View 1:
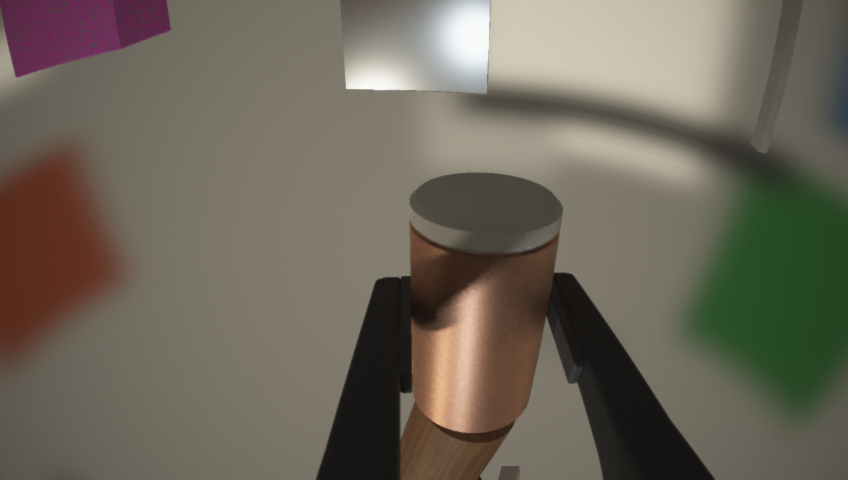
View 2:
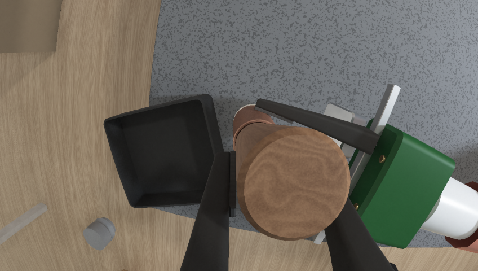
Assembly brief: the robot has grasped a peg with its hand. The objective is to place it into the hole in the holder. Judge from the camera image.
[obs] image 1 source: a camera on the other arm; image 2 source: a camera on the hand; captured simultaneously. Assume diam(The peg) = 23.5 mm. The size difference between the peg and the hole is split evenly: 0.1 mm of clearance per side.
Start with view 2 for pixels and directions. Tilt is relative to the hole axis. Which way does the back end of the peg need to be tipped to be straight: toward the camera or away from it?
The back end needs to be tipped away from the camera.
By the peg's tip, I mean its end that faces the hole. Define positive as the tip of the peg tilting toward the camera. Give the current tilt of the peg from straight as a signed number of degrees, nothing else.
-13
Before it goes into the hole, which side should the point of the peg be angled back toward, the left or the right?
It should be angled back toward the right.
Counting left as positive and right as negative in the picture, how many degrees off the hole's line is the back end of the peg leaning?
-4°
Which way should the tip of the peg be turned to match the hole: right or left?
Right
